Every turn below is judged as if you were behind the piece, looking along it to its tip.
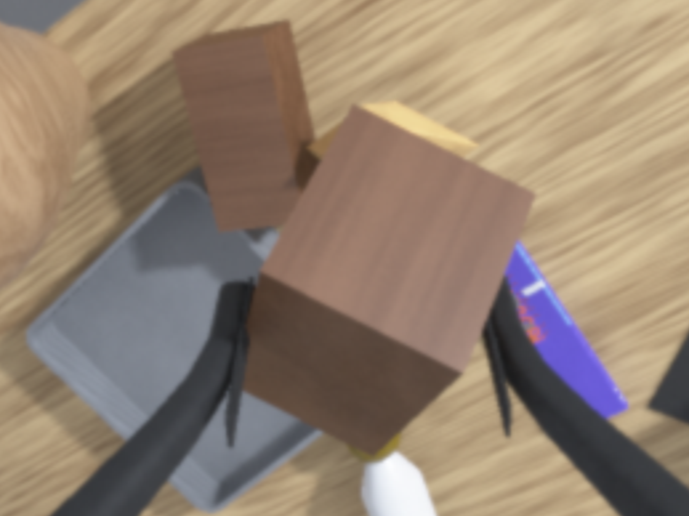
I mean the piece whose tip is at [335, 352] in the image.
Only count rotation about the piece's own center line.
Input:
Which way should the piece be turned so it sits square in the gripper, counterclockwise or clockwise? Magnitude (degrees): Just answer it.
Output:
26° counterclockwise

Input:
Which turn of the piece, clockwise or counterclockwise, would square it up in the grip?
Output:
Counterclockwise
